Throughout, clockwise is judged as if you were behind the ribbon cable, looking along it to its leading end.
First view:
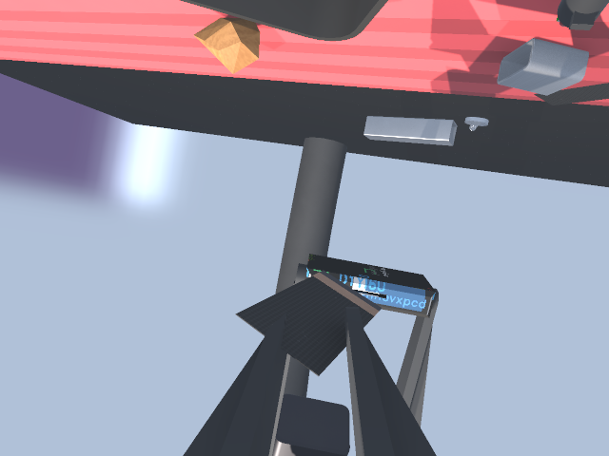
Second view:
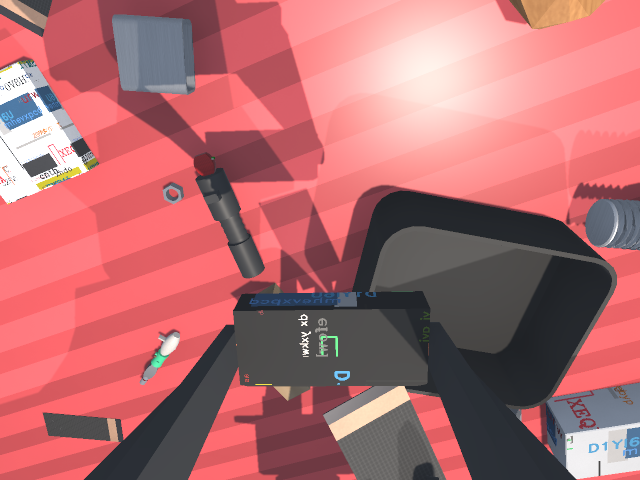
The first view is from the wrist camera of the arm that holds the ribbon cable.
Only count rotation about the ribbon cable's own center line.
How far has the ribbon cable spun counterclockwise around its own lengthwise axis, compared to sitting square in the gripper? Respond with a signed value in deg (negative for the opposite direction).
-29
